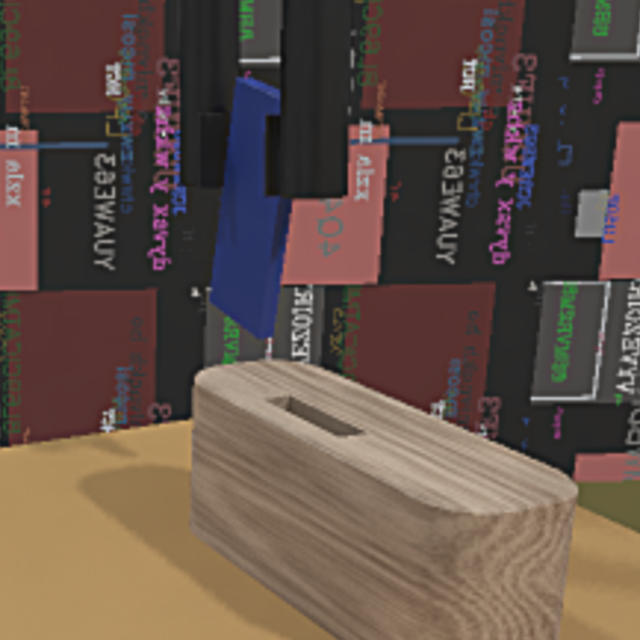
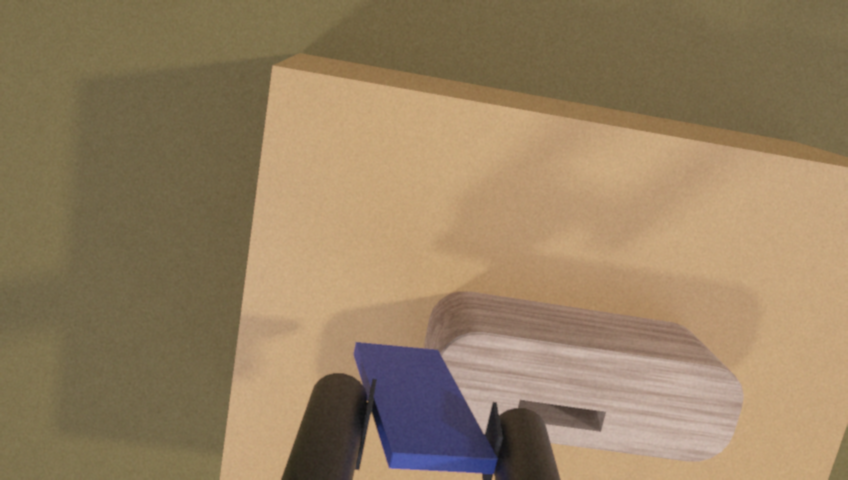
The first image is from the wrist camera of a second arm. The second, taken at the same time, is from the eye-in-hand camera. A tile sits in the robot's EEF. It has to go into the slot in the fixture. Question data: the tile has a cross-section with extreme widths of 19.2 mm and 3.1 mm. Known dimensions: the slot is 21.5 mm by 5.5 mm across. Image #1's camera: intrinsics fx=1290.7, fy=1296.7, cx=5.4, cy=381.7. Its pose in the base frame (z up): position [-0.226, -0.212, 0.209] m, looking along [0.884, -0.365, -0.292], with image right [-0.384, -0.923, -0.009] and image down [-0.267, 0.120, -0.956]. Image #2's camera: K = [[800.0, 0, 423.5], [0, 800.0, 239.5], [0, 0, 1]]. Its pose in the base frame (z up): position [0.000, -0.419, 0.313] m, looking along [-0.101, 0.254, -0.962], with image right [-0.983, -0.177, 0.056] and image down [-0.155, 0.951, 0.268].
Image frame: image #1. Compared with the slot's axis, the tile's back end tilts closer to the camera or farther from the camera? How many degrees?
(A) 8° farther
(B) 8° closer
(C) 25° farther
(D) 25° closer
B
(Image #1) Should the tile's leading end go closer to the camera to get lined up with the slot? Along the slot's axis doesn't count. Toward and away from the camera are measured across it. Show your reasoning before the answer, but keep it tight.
Image #1: tip at (239, 319), slot at (313, 415)
Image #2: tip at (396, 351), slot at (560, 415)
Let g be the gap along the axis, d the offset away from image #1's camera, and s the offset to the right in image #1
s ≈ -13.8 mm
In image #1 it looks 17.7 mm out along the axis: 0.95 g + 0.31 d + 0.01 s = 17.7
In image #2 it looks -27.2 mm out along the axis: 0.51 g - 0.81 d - 0.3 s = -27.2
Solving: g = 5.1 mm, d = 41.9 mm
Answer: Yes
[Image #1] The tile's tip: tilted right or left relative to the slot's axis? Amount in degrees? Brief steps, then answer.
Tip at (239, 319)
30 mm back along its center line: (259, 171)
If it were straight, that would be at (246, 165)
The difference has a component of 13.8 px right
At about 5.41 px/mm, that's 13.8 / 5.41 = 2.6 mm
Its back end leans asin(2.6 / 30) = 5° that way, so its tip points left
Answer: Left, 5°
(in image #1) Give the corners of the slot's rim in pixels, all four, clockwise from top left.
(262, 399), (289, 395), (368, 433), (339, 437)
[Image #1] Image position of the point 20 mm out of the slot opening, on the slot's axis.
(321, 296)
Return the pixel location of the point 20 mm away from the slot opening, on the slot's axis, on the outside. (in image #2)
(581, 460)
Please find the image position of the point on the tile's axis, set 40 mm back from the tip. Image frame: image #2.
(437, 448)
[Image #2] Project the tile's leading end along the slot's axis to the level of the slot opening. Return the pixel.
(395, 342)
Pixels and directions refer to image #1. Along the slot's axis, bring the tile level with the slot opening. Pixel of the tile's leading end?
(238, 344)
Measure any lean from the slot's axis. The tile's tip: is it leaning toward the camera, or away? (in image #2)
toward
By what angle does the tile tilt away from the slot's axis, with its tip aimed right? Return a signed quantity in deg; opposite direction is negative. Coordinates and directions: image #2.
-8
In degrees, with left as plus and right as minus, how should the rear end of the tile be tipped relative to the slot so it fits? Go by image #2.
+8°
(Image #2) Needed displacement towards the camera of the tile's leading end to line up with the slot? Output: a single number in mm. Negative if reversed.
-29.7
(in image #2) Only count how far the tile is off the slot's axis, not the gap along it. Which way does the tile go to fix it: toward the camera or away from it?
Away from the camera, 29.7 mm.
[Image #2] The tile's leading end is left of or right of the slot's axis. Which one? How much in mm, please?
Left, 32.8 mm
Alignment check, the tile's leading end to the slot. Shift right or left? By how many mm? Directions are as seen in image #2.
Right, 32.8 mm
